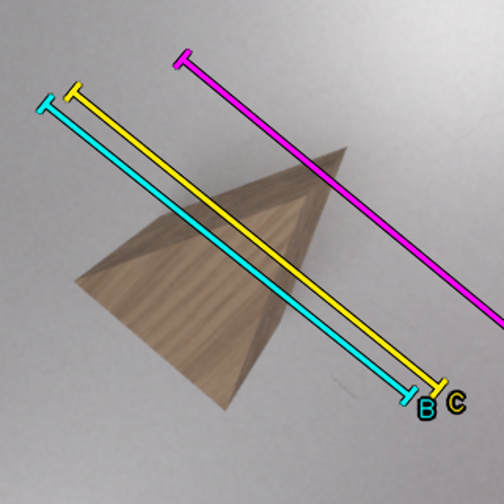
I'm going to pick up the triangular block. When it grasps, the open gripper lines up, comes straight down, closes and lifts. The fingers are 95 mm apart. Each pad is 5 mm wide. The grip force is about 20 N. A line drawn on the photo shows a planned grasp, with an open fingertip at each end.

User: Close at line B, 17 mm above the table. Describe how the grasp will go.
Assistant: It's held firmly, and lifts cleanly.
